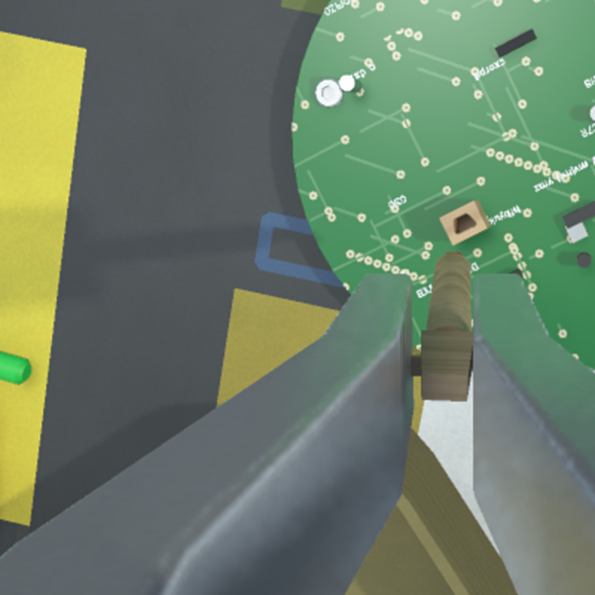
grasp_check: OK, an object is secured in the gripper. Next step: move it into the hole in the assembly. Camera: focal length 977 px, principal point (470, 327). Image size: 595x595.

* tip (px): (453, 258)
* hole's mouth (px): (463, 223)
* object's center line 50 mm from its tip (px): (447, 344)
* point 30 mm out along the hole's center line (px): (443, 233)
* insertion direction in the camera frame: [0.11, -0.17, 0.98]
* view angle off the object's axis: 14°
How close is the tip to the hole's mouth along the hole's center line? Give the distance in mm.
Unclear when looking along the axis: roughly 11 to 33 mm. A side view would help.
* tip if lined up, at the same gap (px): (448, 231)
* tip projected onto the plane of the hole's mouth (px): (467, 247)
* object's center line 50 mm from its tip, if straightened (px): (407, 295)
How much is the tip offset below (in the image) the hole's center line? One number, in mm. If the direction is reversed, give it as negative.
5.1
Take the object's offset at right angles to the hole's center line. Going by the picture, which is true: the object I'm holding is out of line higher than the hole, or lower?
lower
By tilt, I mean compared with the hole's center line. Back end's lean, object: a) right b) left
a
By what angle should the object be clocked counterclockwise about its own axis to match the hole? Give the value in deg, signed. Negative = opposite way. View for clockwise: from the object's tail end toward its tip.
29
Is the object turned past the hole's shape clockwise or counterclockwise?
clockwise
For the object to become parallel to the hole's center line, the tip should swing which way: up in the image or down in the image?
down
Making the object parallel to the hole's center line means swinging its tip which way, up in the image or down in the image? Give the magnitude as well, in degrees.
down, 8°
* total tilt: 10°
